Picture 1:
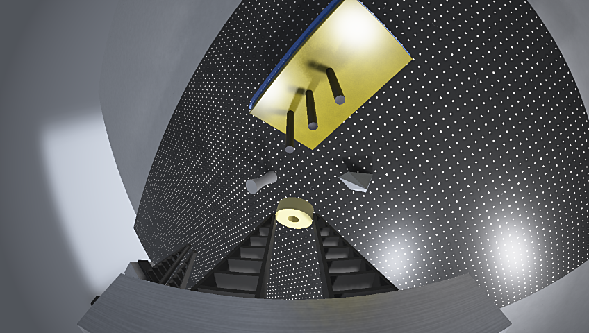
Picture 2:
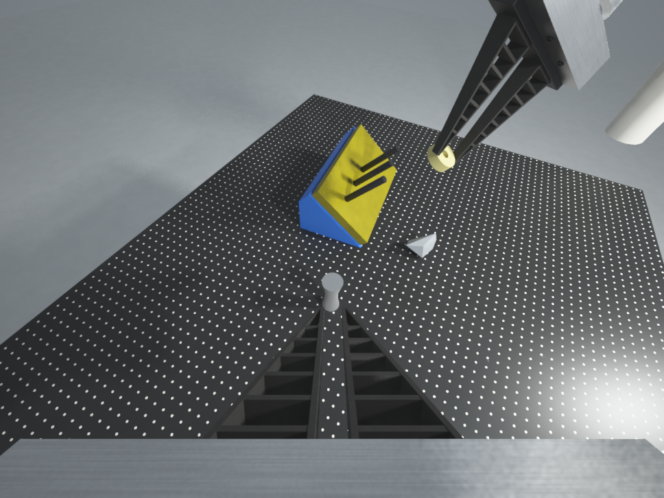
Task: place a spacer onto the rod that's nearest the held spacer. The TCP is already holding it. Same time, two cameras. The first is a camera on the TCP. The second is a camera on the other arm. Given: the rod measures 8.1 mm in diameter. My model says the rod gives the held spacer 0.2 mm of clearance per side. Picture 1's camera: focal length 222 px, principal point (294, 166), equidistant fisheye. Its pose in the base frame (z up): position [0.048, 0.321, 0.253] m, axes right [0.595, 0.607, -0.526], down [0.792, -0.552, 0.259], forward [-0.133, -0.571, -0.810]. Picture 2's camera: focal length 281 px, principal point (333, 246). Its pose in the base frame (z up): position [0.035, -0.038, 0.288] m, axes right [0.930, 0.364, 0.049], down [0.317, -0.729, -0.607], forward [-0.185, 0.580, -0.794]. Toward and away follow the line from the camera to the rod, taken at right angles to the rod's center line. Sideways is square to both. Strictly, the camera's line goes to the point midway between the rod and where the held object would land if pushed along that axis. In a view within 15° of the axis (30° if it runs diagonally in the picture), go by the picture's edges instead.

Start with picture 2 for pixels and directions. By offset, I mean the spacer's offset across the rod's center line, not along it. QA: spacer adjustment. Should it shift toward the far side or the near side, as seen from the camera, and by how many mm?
Near side, 2.3 mm

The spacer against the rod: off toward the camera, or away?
away

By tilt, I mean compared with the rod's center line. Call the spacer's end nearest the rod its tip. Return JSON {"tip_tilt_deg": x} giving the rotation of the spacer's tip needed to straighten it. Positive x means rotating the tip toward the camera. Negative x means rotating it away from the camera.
{"tip_tilt_deg": 9}

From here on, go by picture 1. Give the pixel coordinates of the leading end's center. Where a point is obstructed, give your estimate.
(295, 207)

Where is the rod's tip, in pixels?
(289, 149)

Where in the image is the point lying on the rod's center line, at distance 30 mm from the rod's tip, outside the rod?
(289, 174)

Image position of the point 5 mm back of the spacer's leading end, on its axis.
(294, 213)

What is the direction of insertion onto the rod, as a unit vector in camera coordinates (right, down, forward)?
[0.00, -0.72, 0.70]

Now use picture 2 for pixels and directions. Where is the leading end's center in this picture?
(436, 159)

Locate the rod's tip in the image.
(384, 179)

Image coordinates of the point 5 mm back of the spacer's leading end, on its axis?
(441, 156)

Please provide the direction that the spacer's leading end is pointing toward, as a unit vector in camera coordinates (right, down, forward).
[-0.51, 0.26, 0.82]

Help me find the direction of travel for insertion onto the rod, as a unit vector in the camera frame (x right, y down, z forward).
[-0.65, 0.24, 0.72]

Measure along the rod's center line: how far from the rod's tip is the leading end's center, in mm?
58.1 mm

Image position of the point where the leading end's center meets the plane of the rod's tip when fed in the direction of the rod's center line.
(388, 184)

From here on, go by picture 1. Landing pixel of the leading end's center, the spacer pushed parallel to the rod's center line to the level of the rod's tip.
(295, 153)
